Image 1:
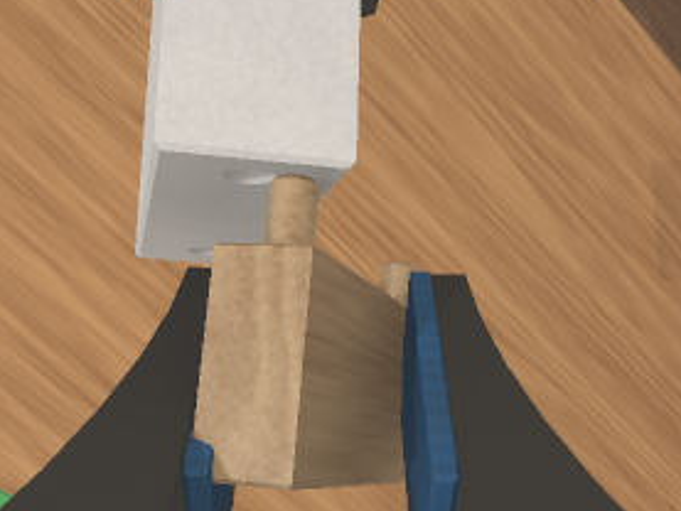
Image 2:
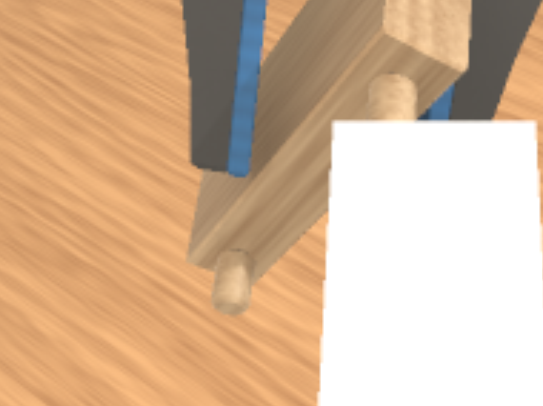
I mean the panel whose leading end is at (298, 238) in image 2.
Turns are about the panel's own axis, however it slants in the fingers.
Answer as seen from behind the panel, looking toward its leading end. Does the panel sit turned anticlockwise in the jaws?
yes
